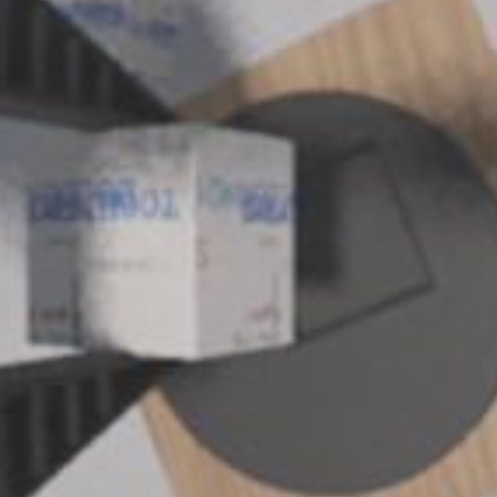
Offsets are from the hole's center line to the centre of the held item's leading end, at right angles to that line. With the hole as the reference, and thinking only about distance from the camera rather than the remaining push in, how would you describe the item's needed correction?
Closer to the camera
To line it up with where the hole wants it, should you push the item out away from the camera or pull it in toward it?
Pull in
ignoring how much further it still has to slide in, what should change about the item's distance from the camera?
make it closer
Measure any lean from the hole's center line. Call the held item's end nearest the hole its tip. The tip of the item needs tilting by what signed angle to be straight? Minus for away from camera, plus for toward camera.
-8°
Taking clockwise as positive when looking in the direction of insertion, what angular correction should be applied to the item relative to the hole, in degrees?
-23°
